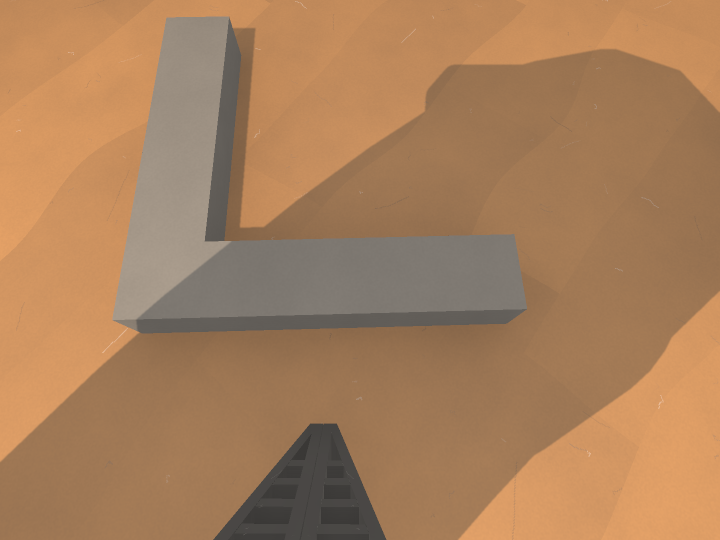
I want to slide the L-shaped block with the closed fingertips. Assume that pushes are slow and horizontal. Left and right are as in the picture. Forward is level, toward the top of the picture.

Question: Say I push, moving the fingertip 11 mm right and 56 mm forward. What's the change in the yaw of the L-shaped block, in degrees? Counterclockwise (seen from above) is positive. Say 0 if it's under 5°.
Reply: 13

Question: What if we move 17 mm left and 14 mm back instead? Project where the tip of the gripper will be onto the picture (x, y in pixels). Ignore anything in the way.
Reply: (259, 498)

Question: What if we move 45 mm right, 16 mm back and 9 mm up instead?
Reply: (491, 511)

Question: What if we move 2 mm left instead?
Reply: (315, 445)

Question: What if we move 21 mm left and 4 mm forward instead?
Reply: (254, 431)
